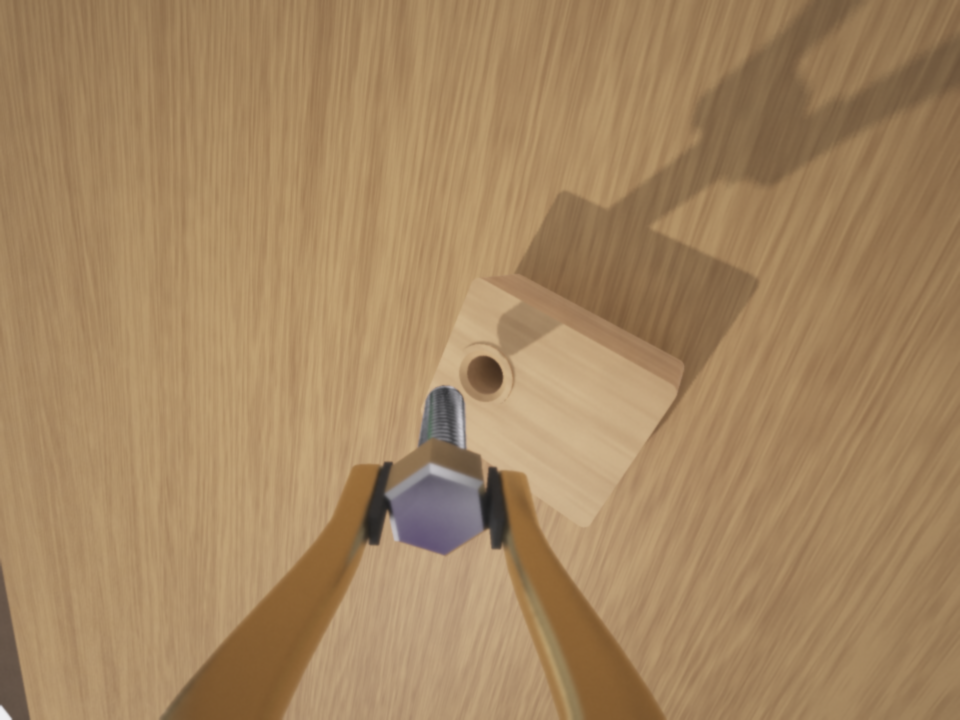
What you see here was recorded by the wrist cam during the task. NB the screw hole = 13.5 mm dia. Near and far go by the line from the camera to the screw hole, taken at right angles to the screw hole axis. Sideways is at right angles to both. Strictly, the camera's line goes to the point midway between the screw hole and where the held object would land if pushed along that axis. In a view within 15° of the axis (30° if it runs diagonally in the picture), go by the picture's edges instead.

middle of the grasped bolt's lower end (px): (445, 402)
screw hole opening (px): (482, 376)
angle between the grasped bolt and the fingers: 0°
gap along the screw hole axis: 19.2 mm
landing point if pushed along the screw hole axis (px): (475, 386)
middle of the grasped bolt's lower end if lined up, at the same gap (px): (452, 392)

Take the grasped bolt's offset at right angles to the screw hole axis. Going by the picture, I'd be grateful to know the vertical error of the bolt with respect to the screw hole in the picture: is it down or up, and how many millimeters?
Down, 1.8 mm

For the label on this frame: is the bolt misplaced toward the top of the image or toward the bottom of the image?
Bottom

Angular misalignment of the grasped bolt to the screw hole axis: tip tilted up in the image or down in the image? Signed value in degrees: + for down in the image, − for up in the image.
-20

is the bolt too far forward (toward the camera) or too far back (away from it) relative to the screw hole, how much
too far back, 4.2 mm

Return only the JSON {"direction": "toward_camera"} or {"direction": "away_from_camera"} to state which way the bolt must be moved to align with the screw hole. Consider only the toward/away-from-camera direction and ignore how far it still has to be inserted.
{"direction": "toward_camera"}

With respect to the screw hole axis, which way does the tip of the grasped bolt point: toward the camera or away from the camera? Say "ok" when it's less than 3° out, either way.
away
